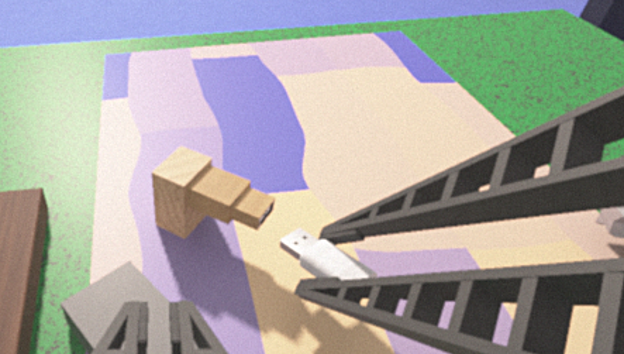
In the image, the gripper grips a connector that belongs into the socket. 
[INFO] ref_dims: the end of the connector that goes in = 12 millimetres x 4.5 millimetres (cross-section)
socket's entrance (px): (266, 214)
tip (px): (289, 237)
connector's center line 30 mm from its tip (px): (349, 277)
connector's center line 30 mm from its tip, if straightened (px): (361, 268)
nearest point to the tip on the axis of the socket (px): (293, 225)
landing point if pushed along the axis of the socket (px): (263, 226)

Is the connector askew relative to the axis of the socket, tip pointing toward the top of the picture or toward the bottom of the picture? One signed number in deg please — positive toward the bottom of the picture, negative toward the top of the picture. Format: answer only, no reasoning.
-9

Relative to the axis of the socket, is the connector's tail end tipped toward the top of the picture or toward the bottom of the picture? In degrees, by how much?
down, 9 deg

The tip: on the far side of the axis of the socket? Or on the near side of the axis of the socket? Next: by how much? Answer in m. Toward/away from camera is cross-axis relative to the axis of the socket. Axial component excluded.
Unclear from this view: probably between 0.0040 m to the near side and 0.0060 m to the far side. I'd look again from closer, or from another side.

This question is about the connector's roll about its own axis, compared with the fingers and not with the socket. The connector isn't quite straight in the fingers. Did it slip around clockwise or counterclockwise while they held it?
It slipped around clockwise, 23 degrees.

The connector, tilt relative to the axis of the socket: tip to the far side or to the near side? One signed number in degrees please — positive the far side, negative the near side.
17
